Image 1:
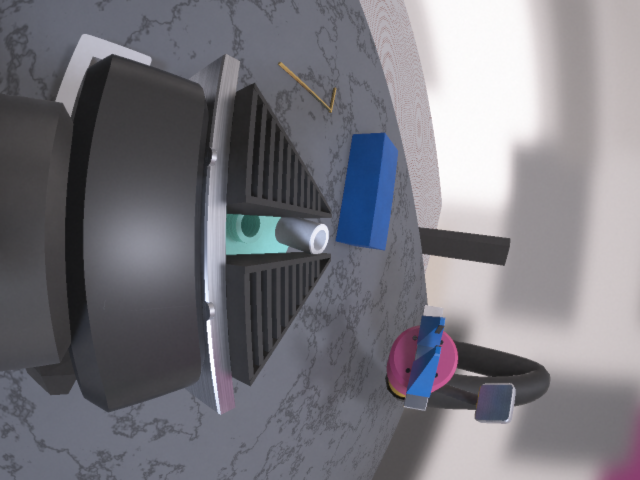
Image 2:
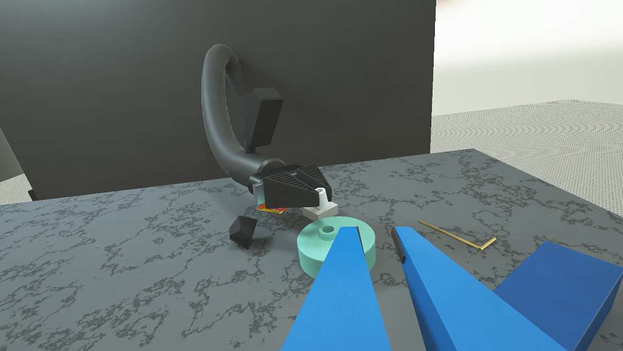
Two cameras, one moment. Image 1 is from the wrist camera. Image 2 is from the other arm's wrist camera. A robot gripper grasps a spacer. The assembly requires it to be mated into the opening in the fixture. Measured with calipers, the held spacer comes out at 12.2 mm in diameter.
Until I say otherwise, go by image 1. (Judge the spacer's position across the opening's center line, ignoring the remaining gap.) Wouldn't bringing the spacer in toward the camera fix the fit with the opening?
No

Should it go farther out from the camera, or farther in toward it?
Farther out from the camera, 5 mm.

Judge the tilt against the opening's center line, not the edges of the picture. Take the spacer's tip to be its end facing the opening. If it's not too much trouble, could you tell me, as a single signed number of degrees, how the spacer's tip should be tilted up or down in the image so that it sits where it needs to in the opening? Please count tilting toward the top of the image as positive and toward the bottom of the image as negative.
-7.9°
